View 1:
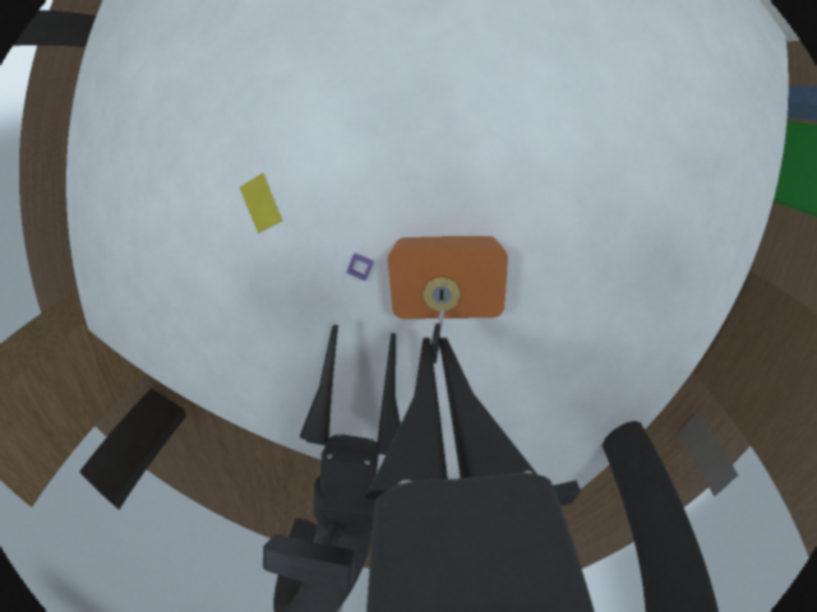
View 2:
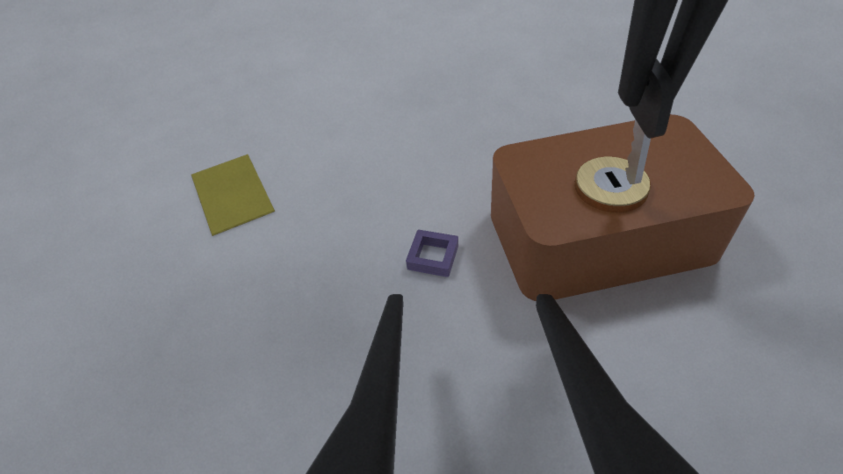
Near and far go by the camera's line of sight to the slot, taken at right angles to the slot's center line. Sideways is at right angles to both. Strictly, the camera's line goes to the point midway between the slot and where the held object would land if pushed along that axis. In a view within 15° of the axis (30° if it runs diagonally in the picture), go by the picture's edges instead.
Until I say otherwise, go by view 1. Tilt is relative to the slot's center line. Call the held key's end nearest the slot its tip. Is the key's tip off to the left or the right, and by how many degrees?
The right, 6.3°
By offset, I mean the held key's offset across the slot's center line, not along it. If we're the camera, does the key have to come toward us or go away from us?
toward us
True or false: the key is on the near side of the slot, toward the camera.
False
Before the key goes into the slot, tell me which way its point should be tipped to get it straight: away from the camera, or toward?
Away
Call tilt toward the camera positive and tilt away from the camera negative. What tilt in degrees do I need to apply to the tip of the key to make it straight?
-2.2°
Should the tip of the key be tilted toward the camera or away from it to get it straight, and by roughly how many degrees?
Away from the camera, 2.2°
